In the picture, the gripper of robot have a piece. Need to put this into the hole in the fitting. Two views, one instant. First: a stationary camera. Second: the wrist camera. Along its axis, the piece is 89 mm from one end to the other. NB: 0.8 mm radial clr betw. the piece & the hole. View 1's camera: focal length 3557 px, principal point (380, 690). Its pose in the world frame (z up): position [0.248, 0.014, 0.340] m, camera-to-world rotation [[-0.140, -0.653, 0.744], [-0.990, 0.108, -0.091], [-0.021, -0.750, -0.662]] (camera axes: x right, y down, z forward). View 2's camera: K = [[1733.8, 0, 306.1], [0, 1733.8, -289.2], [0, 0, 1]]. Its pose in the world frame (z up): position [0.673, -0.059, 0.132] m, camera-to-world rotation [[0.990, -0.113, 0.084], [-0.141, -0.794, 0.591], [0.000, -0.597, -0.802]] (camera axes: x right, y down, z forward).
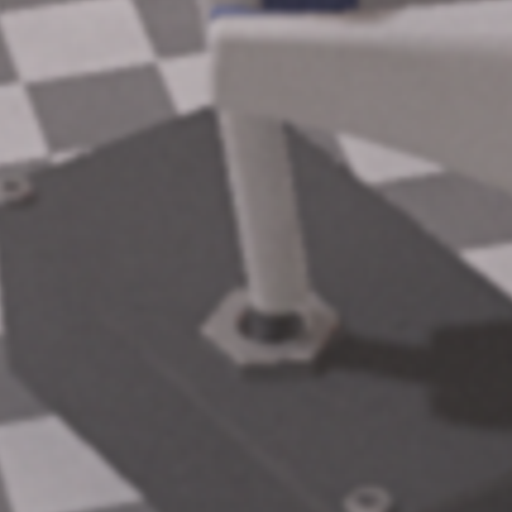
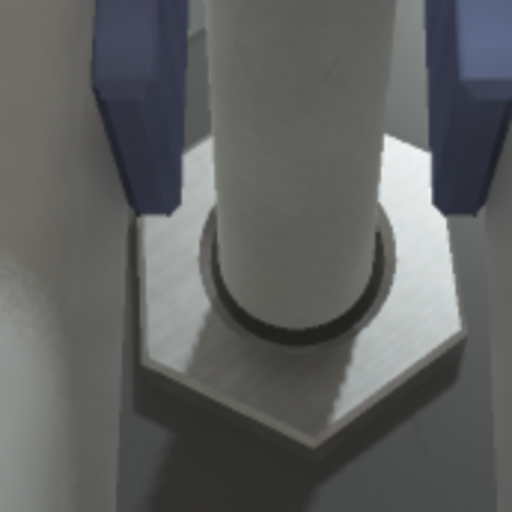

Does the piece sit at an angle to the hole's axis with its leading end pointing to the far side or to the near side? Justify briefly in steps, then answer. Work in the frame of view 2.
Leading end at (296, 253)
20 mm back along its center line: (299, 60)
If it were straight, that would be at (294, 101)
The difference has a component of 41.5 px to the far side
At about 20.19 px/mm, that's 41.5 / 20.19 = 2.1 mm
Its rear end leans asin(2.1 / 20) = 6° that way, so its leading end points to the near side
Answer: near side

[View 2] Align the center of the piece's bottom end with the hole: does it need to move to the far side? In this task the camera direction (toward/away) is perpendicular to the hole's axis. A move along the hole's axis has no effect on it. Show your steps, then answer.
View 2: leading end at (296, 253), hole at (297, 253)
View 1: leading end at (281, 297), hole at (272, 321)
Let g be the gap along the axis, d the offset away from view 2's camera, and s the offset to the right in view 2
s ≈ -0.1 mm
In view 2 it looks 0.0 mm out along the axis: 0.33 g + 0.94 d = 0.0
In view 1 it looks 3.5 mm out along the axis: 0.81 g + 0.02 d + 0.58 s = 3.5
Solving: g = 4.4 mm, d = -1.6 mm
Answer: yes

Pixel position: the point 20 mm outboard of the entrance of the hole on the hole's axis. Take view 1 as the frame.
(266, 208)

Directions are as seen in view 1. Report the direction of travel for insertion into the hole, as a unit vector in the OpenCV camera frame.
[0.02, 0.75, 0.66]

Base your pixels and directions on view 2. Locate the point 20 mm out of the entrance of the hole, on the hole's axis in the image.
(295, 109)

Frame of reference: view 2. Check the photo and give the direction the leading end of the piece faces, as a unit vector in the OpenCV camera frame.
[-0.01, 0.68, 0.74]

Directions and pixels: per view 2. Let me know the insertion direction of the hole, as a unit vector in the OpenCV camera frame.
[0.00, 0.60, 0.80]

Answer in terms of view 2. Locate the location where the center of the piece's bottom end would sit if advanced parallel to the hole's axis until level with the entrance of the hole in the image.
(296, 280)

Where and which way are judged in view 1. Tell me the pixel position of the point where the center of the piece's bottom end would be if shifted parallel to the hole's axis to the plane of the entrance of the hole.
(282, 321)
